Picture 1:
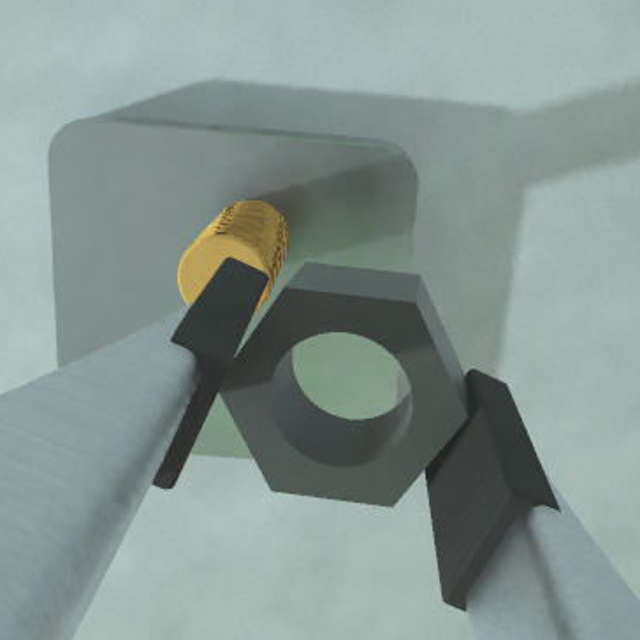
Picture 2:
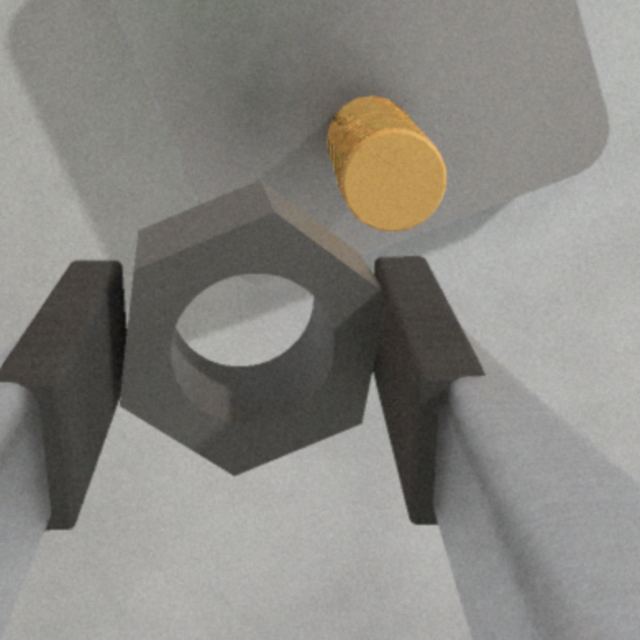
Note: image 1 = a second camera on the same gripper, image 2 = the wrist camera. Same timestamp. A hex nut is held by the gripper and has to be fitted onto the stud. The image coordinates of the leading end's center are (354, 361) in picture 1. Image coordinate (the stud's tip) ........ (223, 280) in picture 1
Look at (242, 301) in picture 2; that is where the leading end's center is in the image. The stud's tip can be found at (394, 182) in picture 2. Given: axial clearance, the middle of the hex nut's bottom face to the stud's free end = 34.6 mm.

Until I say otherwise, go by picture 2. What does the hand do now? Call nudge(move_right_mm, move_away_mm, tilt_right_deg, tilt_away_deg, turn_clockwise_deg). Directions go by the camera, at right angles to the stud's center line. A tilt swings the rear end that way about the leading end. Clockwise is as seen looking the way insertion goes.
nudge(27.9, -3.4, -6, -1, 0)
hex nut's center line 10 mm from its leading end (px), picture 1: (346, 383)
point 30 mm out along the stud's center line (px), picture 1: (190, 330)
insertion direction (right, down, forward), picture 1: [-0.01, -0.32, 0.95]
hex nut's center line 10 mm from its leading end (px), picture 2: (248, 328)
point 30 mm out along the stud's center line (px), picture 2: (422, 231)
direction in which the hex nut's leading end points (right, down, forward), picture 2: [-0.12, -0.31, 0.94]
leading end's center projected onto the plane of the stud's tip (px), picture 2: (248, 230)
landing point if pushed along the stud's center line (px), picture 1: (357, 297)
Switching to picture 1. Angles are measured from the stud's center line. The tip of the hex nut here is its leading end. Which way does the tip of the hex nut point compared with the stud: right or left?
Right
